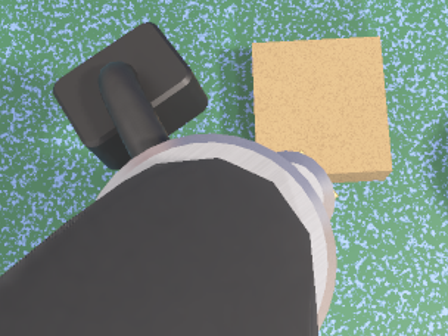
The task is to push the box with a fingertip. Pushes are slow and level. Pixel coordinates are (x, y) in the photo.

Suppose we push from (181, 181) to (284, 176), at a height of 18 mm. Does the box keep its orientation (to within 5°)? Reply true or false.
false
